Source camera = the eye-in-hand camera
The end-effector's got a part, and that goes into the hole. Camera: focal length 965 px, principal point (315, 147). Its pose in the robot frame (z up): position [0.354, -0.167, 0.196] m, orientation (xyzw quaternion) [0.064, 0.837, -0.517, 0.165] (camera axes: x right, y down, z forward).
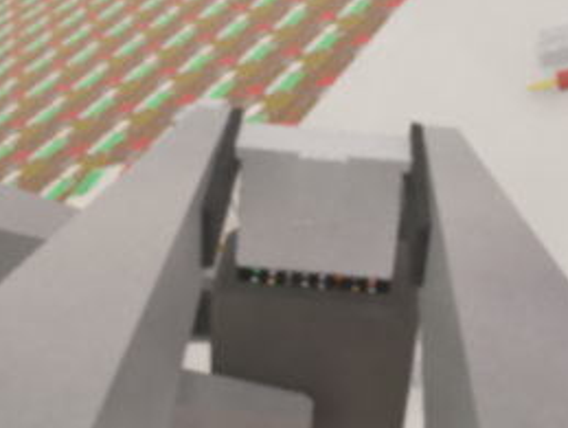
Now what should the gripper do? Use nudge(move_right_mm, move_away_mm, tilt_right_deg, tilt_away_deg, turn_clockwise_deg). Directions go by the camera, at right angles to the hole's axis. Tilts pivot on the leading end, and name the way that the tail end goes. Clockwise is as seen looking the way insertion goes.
nudge(0.0, 0.0, 0, 0, 0)
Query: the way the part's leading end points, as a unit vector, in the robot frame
[0.41, 0.00, -0.91]
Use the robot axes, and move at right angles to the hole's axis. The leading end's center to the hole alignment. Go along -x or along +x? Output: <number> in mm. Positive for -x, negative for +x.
0.0
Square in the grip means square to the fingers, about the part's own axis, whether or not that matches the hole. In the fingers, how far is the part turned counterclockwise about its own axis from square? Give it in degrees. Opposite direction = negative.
0
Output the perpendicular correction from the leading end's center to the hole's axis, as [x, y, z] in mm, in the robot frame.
[0.0, 0.0, 0.0]
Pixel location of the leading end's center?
(315, 259)
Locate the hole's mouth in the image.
(314, 273)
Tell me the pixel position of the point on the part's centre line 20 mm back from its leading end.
(322, 160)
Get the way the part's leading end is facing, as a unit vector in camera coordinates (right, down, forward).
[-0.07, 0.89, 0.46]
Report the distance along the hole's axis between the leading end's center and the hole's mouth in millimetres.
3.0 mm
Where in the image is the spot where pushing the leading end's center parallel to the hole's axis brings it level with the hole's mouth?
(314, 273)
